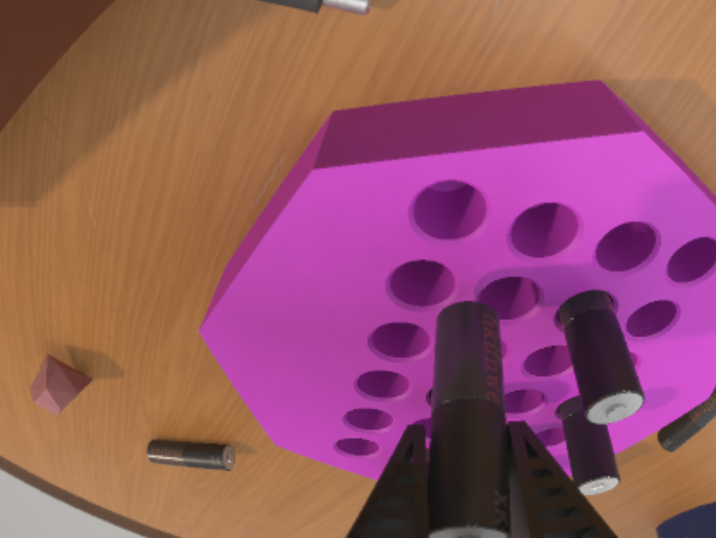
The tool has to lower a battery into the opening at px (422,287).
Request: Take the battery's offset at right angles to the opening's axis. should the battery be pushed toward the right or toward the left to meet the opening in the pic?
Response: toward the left

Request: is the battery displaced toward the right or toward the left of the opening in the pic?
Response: toward the right

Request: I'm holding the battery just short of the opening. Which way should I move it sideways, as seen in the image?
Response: Left.

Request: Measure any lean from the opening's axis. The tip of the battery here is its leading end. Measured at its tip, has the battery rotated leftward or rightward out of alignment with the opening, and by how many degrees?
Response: Rightward, 3.2°

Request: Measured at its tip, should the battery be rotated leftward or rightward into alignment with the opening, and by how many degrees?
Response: Leftward, 3.2°

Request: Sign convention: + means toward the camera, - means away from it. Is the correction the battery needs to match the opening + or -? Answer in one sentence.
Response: The correction is +.
